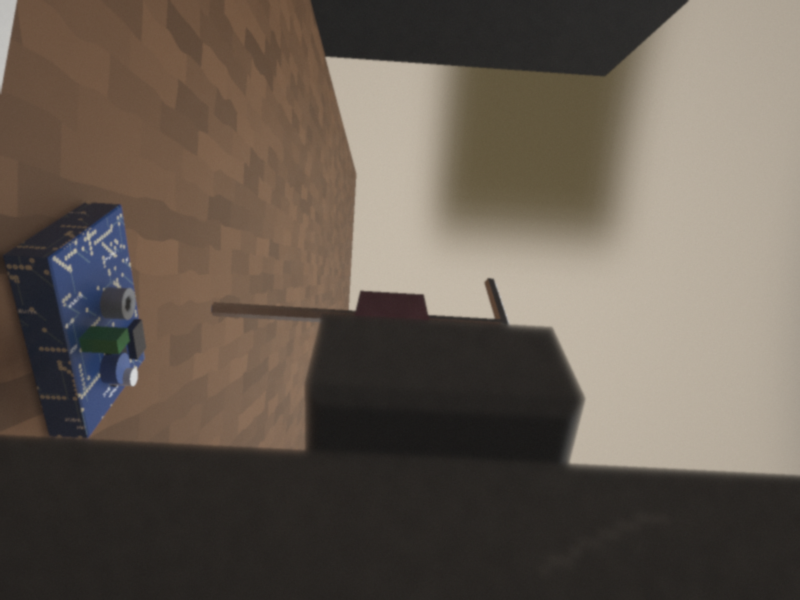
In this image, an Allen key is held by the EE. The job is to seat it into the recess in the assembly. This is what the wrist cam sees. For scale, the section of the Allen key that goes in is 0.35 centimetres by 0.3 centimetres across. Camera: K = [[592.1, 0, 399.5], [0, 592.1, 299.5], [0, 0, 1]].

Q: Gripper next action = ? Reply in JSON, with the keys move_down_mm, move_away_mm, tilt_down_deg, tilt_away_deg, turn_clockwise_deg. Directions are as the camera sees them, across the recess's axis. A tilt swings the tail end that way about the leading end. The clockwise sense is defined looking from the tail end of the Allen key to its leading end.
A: {"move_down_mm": -0.1, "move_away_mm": 0.0, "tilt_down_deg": 0, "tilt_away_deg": 0, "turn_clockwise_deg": 0}
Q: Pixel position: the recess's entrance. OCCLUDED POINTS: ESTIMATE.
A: (128, 303)
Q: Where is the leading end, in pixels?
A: (212, 309)
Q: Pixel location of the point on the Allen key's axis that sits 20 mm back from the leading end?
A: (293, 313)
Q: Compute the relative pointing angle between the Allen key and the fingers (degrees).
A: 90.0 degrees
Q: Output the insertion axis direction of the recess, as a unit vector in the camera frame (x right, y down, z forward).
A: [-1.00, -0.06, -0.03]
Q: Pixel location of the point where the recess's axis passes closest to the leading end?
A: (212, 308)
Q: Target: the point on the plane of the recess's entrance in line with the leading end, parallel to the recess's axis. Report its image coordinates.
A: (128, 304)
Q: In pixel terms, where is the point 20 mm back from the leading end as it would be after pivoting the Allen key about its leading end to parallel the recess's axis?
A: (293, 313)
